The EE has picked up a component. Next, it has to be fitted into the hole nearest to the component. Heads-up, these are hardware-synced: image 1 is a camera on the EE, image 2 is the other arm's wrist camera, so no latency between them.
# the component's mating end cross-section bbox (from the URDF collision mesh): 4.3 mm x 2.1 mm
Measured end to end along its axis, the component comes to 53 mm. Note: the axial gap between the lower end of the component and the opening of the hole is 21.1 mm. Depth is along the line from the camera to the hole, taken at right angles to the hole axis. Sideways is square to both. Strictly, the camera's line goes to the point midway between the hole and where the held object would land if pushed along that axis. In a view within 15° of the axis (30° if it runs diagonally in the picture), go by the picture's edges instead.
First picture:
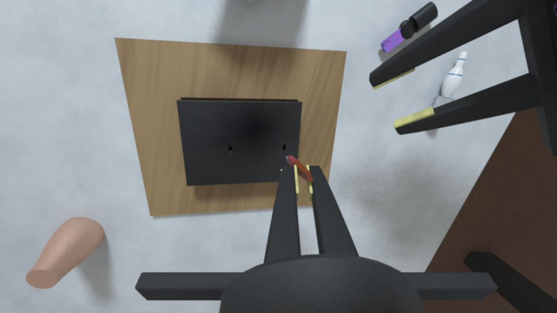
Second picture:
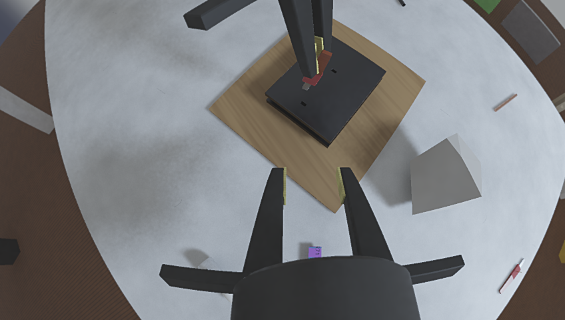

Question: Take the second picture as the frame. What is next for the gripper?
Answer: Swing the component's rear end 11° left and 7° farther from the camera, pivoting on its tip. Twist it 22° clockwise, as seen from its rear end. Move the component 1.9 mm closer to the camera. Then guide it straight in.
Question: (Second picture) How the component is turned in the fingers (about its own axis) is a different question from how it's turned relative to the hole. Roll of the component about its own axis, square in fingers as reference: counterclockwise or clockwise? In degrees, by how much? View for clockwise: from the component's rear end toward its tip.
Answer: Hard to tell from this view: probably between 2° clockwise and 42° counterclockwise. A closer look or another angle would help.
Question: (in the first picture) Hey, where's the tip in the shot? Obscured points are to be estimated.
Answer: [287, 159]
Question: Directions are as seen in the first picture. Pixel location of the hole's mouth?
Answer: [284, 147]
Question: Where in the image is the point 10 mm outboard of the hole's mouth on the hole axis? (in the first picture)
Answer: [286, 152]
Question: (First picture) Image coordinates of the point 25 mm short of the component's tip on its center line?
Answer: [296, 166]
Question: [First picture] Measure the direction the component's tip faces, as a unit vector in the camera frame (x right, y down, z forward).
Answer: [-0.17, -0.16, 0.97]
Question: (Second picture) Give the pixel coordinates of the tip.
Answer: [305, 88]
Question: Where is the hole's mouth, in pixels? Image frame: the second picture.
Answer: [303, 103]
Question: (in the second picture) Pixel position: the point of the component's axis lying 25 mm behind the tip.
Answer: [313, 74]
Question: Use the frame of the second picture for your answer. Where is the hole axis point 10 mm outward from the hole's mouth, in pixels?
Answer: [304, 97]
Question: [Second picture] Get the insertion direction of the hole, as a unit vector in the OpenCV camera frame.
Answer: [0.01, 0.25, 0.97]
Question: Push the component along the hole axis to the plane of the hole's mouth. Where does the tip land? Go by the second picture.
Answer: [303, 101]
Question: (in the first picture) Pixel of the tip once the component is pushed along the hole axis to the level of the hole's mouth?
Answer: [282, 149]
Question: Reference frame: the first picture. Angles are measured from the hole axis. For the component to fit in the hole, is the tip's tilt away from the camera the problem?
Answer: Yes
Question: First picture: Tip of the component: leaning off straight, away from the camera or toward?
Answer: Away
